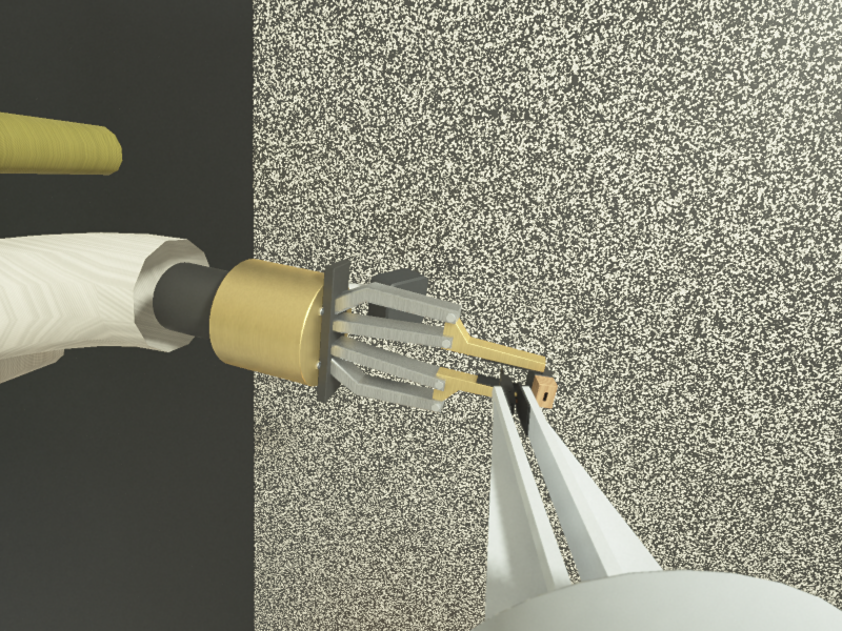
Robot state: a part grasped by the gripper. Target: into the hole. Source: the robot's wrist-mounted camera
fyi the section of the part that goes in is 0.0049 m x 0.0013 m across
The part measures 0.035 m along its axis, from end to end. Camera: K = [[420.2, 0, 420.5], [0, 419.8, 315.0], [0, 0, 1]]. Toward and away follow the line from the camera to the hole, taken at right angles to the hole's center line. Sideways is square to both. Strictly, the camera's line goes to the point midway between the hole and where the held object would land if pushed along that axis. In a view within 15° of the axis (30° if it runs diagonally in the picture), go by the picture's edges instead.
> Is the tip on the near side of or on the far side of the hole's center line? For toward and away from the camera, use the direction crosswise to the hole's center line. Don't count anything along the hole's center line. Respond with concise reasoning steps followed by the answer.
Tip at (501, 371), hole at (545, 396)
Gap along the axis ≈ 0.2 mm
Pushed straight in, it lands at (501, 371)
Its miss has a component of 38.0 px to the near side
Scale that way ≈ 1.75 px/mm
Offset = 38.0 / 1.75 = 21.7 mm
Answer: Near side
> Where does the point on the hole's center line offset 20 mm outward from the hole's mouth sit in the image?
(555, 419)
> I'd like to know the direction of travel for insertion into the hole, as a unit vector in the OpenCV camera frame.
[0.04, -0.34, 0.94]
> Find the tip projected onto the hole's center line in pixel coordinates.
(545, 396)
